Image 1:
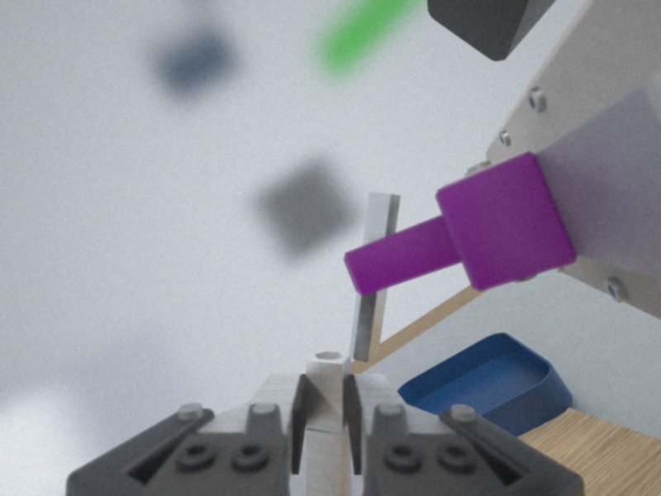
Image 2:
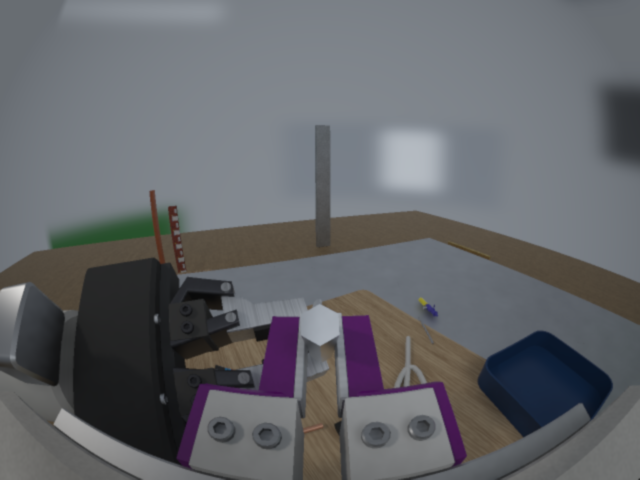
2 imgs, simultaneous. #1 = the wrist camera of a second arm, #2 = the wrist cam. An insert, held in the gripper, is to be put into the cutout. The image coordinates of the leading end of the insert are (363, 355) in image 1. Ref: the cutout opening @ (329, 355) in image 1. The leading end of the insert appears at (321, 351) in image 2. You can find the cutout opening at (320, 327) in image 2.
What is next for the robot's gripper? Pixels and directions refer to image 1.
Tilt the insert's tail end 6.9° left and 9.5° away from the camera, pivoting on its tip. Shift the insert 10.4 mm left and 2.8 mm away from the camera. Then slide it straight in.
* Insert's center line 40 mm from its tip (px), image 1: (381, 223)
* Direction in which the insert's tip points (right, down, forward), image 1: [-0.11, 0.98, 0.14]
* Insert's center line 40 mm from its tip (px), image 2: (320, 332)
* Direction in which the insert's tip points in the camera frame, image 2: [0.02, 0.56, 0.83]
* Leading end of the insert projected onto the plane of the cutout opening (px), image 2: (321, 352)
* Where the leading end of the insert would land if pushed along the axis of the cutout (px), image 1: (363, 358)

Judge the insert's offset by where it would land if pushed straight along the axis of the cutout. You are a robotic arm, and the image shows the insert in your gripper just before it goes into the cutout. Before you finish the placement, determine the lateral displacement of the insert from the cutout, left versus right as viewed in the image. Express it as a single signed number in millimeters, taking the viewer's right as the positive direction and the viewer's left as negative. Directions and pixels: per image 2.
+3.7 mm

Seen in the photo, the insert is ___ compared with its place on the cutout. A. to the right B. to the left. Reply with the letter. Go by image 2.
A
